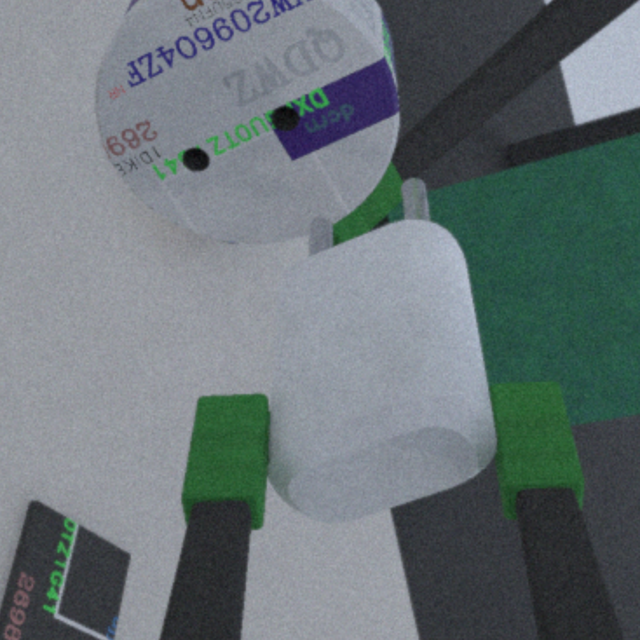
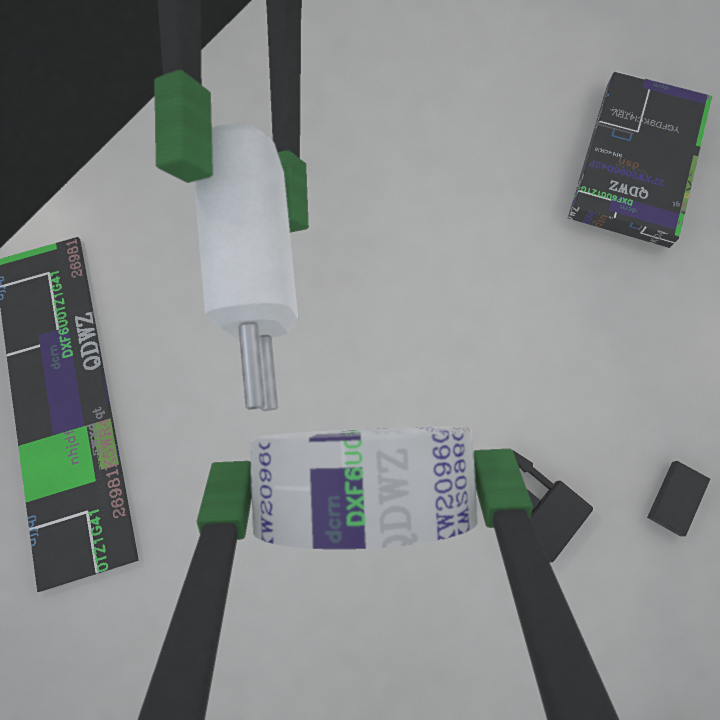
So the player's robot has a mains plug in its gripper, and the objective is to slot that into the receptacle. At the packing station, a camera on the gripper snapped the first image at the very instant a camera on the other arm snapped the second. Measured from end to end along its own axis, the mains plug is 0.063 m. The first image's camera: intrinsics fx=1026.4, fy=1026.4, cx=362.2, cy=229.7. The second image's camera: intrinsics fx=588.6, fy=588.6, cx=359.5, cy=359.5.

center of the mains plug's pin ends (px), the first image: [366, 205]
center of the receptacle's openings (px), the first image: [240, 139]
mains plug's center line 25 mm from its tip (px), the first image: [371, 293]
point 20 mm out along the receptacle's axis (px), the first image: [230, 196]
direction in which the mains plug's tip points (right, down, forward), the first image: [-0.03, -0.60, 0.80]
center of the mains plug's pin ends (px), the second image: [263, 409]
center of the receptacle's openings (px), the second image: [350, 431]
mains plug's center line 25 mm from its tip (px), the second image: [253, 304]
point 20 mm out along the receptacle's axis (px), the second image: [347, 355]
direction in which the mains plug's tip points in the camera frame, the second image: [0.11, 0.99, -0.10]
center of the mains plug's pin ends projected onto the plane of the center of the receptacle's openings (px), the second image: [264, 438]
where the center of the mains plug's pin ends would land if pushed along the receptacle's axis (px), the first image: [365, 187]

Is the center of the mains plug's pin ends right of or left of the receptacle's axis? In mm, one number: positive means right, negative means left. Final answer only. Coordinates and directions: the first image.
24.1

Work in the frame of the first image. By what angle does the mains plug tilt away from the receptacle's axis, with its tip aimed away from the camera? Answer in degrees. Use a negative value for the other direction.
-3

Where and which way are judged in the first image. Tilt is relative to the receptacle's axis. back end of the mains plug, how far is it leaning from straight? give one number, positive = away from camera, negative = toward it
+3°

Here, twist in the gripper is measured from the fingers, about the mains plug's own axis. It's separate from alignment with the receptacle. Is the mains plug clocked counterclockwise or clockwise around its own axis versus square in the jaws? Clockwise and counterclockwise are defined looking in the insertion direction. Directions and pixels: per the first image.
counterclockwise

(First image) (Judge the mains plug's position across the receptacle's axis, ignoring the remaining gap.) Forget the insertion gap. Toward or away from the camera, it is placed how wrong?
Too far away from the camera

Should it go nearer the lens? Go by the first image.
Yes
